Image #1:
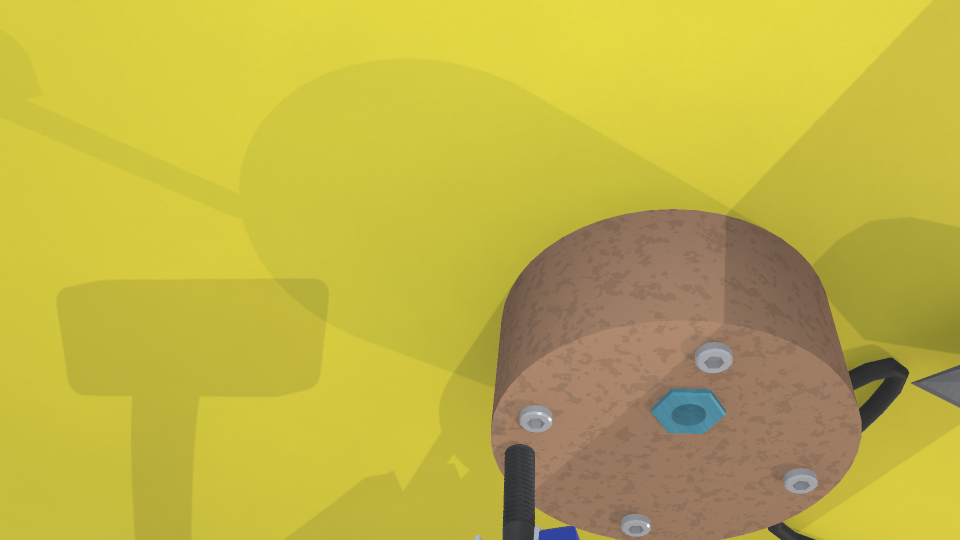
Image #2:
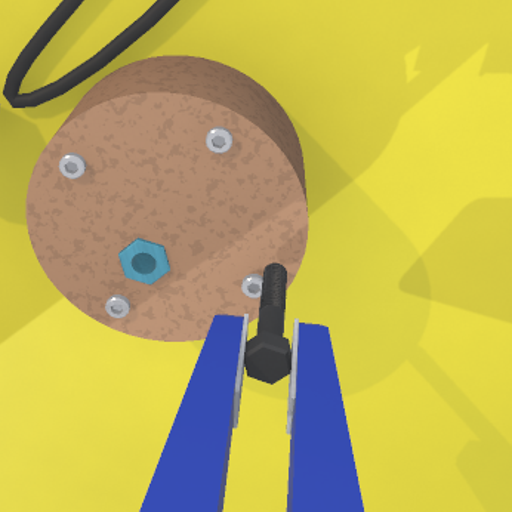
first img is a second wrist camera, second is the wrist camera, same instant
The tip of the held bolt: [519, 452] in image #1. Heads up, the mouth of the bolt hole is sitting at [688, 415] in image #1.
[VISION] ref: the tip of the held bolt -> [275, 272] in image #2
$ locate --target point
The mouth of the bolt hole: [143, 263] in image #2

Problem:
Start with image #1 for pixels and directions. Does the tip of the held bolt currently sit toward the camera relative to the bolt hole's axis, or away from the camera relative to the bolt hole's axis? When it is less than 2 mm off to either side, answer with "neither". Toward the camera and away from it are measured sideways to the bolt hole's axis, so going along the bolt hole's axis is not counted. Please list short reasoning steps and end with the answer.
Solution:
Image #1: tip at [519, 452], bolt hole at [688, 415]
Image #2: tip at [275, 272], bolt hole at [143, 263]
Let g be the gap along the axis, d the offset away from image #1's camera, and s the offset to the right in image #1
s ≈ -31.6 mm
In image #1 it looks 4.9 mm out along the axis: 0.78 g + 0.62 d + 0.07 s = 4.9
In image #2 it looks -6.9 mm out along the axis: 0.57 g - 0.82 d + 0.02 s = -6.9
Solving: g = 2.0 mm, d = 9.0 mm
Answer: Away
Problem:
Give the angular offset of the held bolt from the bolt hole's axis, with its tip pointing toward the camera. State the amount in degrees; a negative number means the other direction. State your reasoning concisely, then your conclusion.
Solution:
If it were straight, the held bolt would be seen about 54° from end-on
It's seen about 53° from end-on
Its rear end leans 54 - 53 = 1° toward the camera, so its tip points away from the camera
Answer: -1
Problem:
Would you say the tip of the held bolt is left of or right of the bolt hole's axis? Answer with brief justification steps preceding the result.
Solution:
Tip at [519, 452], bolt hole at [688, 415]
Gap along the axis ≈ 2.1 mm
Pushed straight in, it lands at [520, 443]
Its miss has a component of 168.6 px left
Scale that way ≈ 5.33 px/mm
Offset = 168.6 / 5.33 = 31.6 mm
Answer: Left
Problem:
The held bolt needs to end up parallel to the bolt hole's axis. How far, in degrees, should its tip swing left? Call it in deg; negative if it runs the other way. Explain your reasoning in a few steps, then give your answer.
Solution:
Tip at [519, 452]
10 mm back along its center line: [519, 496]
If it were straight, that would be at [517, 497]
The difference has a component of 2.3 px right
At about 5.39 px/mm, that's 2.3 / 5.39 = 0.4 mm
Its rear end leans asin(0.4 / 10) = 2° that way, so its tip points left
Answer: -2
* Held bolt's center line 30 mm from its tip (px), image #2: [268, 355]
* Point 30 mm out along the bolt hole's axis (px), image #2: [118, 342]
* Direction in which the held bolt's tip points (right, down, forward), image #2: [0.09, -0.36, 0.93]
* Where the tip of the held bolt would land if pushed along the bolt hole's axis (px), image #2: [275, 267]
